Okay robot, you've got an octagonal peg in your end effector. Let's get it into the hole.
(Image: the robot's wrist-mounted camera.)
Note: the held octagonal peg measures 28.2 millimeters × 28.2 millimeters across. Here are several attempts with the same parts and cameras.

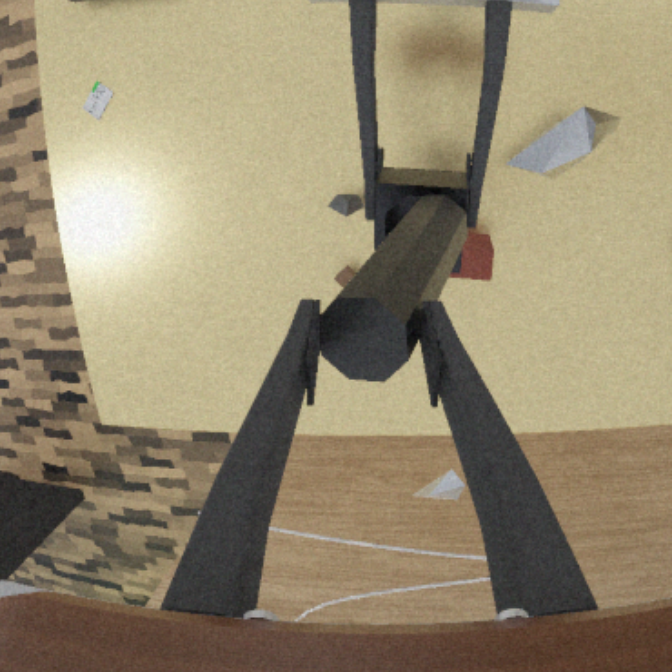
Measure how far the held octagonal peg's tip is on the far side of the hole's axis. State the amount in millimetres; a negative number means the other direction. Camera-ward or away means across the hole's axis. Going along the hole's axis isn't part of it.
-4.5

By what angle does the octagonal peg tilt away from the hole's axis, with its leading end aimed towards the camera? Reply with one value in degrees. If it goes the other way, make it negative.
0.8

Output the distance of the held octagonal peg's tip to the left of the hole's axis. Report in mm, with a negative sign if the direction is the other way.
-8.2

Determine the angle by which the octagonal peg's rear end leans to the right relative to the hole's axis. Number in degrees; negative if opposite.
-9.9

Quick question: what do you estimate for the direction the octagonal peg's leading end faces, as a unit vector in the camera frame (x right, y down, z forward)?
[0.34, -0.41, 0.85]

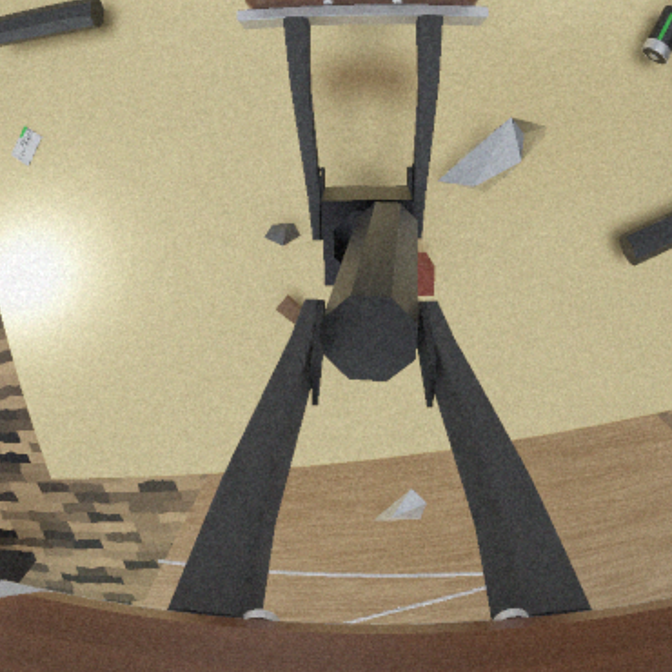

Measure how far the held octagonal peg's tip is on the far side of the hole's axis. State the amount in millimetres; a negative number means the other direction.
-5.5

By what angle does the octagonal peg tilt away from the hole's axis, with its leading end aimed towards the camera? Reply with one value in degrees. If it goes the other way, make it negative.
0.1

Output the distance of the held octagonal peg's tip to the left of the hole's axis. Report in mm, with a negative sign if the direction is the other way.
-9.7

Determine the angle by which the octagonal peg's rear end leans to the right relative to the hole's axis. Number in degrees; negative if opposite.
-5.2

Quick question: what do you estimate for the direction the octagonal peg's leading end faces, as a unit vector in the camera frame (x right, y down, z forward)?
[0.12, -0.38, 0.92]

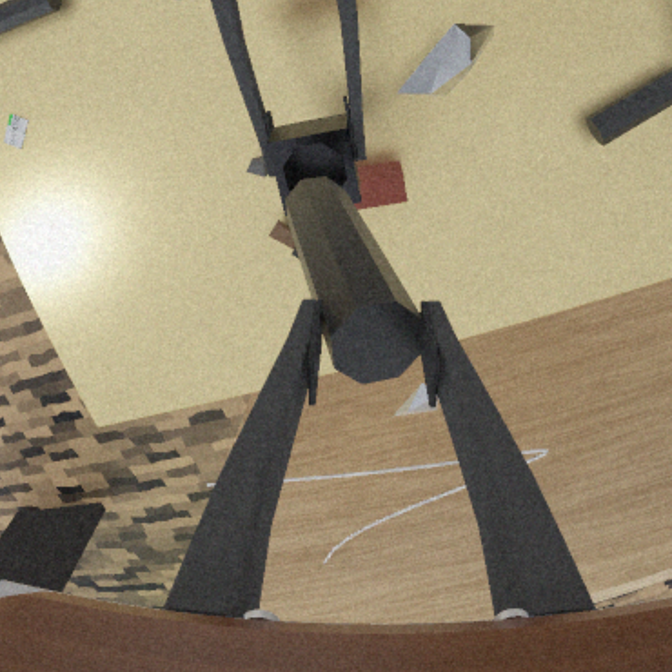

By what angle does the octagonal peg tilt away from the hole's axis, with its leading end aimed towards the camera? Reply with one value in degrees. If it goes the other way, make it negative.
-2.9

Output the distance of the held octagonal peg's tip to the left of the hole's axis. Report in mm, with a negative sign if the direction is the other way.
-2.9

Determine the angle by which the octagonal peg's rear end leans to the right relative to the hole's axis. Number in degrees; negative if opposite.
11.8

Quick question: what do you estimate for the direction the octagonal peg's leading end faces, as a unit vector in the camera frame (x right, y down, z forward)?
[-0.20, -0.49, 0.85]

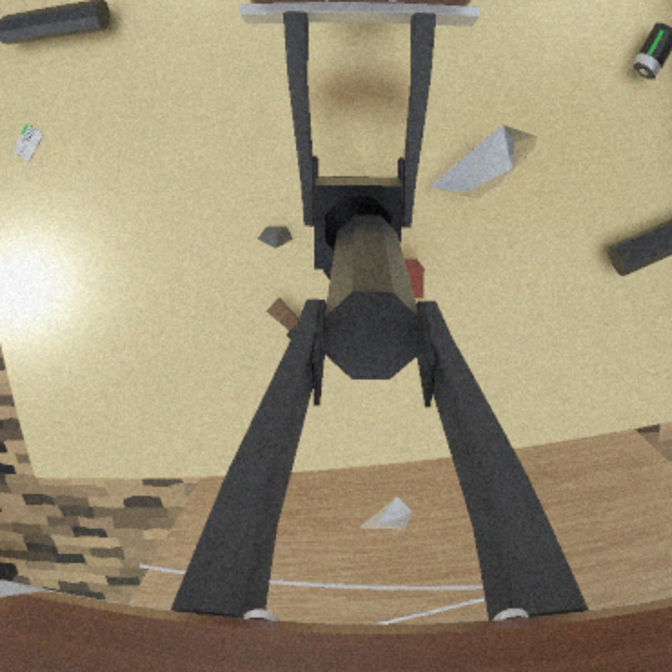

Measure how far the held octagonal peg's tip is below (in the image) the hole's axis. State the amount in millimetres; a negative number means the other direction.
5.5

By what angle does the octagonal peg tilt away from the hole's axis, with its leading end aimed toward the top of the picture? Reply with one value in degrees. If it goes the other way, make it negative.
0.0

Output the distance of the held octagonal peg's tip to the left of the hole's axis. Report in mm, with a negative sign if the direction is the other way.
-4.4

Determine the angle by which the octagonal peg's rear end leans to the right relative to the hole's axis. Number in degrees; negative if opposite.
-0.1

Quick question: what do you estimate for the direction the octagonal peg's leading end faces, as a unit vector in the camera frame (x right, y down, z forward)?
[0.03, -0.32, 0.95]

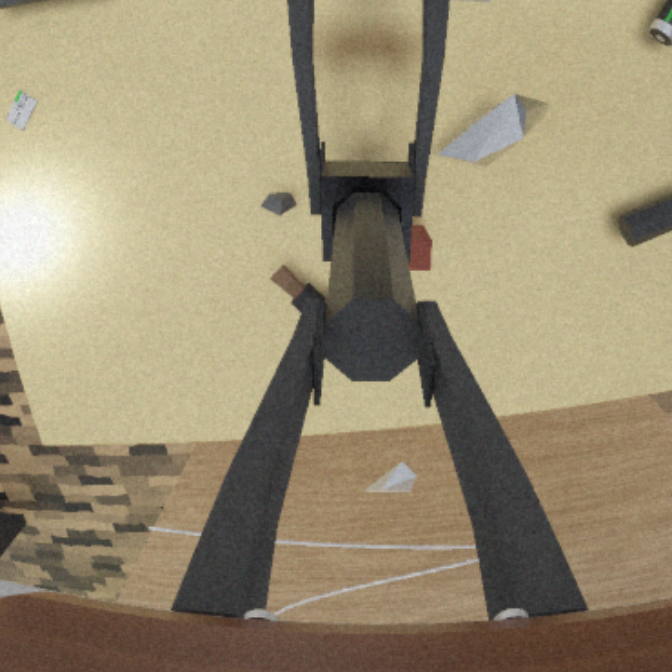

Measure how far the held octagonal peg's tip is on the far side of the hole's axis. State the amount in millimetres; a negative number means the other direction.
0.0

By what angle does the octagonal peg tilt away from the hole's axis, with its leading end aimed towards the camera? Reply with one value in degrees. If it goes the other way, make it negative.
0.0

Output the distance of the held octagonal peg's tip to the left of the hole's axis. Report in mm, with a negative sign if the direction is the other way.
0.0

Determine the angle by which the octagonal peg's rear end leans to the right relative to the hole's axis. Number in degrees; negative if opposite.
0.0

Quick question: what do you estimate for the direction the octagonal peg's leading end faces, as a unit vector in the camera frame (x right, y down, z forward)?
[0.03, -0.43, 0.90]

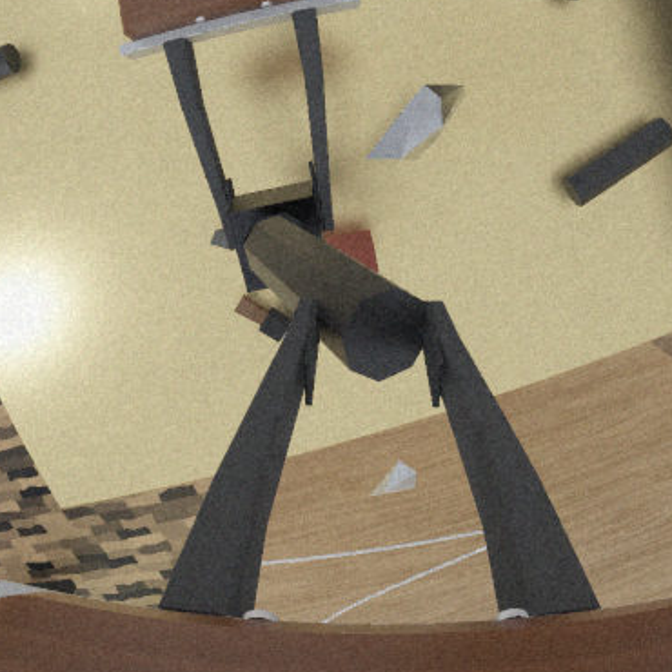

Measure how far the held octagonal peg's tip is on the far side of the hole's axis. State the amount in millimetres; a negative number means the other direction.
-4.4

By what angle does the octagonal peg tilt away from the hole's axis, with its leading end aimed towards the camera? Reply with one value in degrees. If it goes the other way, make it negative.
-9.3

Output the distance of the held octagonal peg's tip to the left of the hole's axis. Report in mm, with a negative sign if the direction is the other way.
1.7

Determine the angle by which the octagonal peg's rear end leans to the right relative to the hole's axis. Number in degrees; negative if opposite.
19.3

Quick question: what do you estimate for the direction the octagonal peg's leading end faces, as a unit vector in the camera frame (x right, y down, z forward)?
[-0.40, -0.30, 0.87]

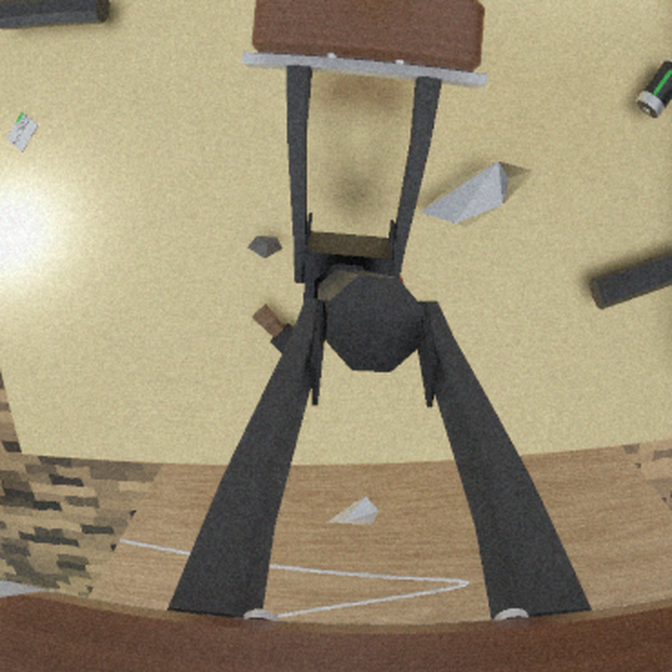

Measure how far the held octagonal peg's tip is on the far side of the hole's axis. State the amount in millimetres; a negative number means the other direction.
-4.6

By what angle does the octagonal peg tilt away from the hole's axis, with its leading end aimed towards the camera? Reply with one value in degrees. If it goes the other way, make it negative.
-21.1

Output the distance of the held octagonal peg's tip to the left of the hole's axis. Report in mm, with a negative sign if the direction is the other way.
-0.7

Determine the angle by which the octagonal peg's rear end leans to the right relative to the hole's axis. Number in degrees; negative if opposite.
4.3

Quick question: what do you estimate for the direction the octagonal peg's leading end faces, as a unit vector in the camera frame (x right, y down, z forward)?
[-0.06, -0.06, 1.00]

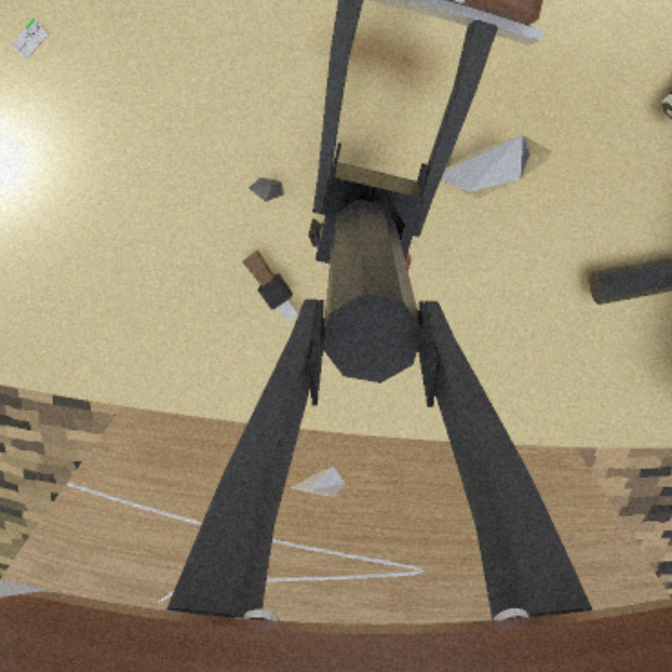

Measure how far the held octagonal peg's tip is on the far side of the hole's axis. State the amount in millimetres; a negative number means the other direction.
-0.5

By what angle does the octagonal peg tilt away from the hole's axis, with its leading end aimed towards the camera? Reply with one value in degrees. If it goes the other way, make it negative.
-2.5

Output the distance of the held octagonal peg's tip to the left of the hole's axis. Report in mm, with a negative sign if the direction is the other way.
2.2

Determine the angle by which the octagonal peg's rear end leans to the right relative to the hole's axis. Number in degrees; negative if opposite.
0.9

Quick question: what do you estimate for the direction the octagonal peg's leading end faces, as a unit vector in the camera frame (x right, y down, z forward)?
[0.01, -0.39, 0.92]
